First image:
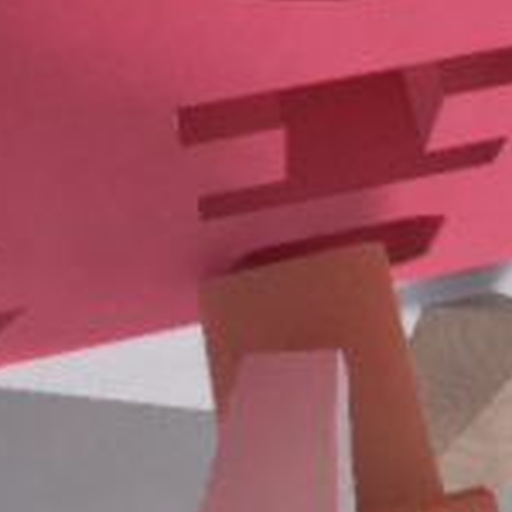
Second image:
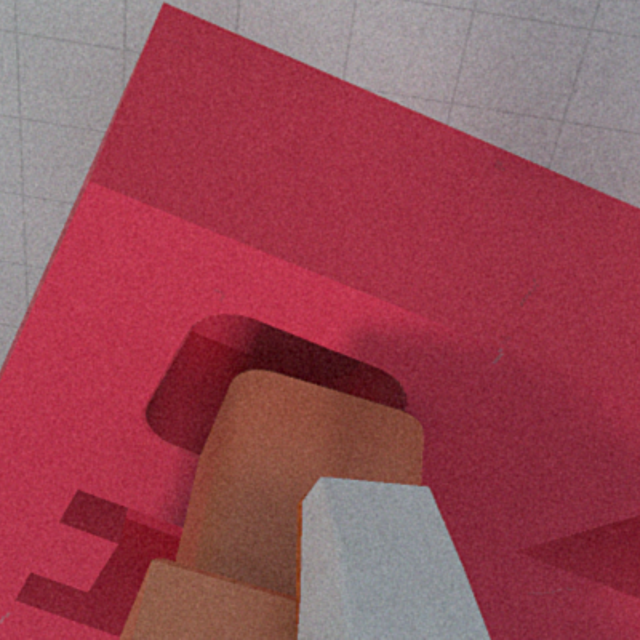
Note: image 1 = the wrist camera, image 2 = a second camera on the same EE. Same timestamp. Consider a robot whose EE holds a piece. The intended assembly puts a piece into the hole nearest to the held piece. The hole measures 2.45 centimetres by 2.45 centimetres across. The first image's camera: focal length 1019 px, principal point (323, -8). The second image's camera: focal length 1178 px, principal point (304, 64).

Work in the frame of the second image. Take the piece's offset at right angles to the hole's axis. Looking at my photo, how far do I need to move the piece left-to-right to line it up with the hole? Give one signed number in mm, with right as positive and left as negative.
-5 mm
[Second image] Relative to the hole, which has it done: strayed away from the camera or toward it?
away
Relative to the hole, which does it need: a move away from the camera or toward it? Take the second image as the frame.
toward
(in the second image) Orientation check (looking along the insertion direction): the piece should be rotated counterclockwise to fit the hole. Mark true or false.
False
